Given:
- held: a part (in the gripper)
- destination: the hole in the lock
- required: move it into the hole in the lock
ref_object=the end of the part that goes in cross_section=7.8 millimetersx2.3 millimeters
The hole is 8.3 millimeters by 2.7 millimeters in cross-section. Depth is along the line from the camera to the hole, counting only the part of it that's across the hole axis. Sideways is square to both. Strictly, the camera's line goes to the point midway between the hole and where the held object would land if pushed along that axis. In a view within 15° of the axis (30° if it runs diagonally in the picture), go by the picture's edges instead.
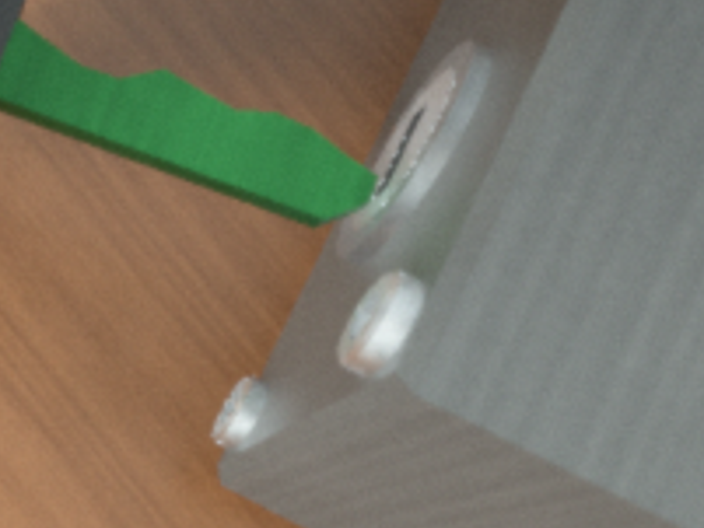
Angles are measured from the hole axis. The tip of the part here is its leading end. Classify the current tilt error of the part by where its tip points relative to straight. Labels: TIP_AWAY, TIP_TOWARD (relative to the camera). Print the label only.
TIP_AWAY
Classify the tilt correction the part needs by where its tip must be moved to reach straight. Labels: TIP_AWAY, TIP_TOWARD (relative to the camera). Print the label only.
TIP_TOWARD
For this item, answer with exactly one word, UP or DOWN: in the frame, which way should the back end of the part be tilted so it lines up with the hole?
UP
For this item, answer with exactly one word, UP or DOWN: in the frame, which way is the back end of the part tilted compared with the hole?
DOWN
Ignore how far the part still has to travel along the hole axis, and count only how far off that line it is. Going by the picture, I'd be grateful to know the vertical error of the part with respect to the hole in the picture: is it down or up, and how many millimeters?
Down, 3.9 mm
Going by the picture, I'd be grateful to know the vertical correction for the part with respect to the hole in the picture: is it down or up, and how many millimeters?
Up, 3.9 mm
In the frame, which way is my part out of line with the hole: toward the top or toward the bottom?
bottom
